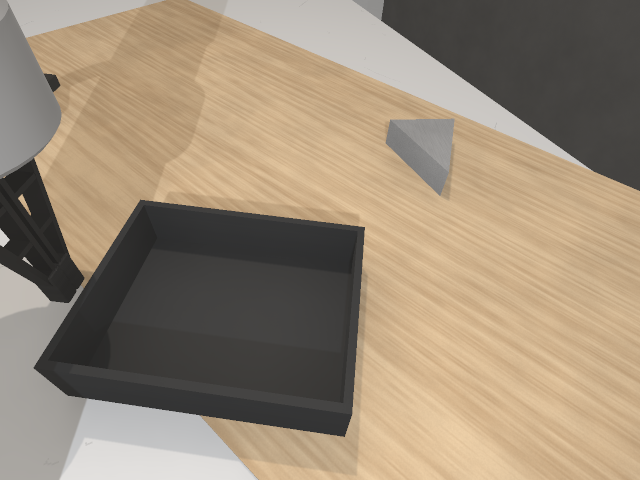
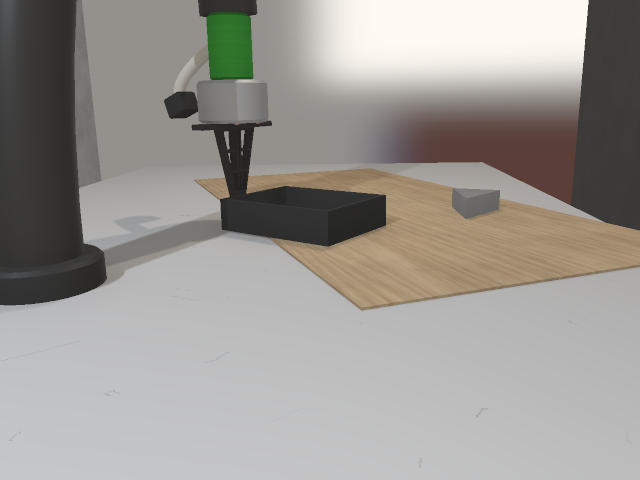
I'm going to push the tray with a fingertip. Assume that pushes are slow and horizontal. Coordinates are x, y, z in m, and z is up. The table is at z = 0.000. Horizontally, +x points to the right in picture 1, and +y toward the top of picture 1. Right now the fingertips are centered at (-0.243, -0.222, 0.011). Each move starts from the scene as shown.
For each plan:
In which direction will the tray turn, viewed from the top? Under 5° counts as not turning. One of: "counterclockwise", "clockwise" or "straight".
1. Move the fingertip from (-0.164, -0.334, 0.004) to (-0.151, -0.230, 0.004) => straight
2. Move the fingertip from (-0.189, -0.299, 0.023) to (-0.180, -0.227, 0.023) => clockwise
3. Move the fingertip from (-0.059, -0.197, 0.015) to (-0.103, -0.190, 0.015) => counterclockwise
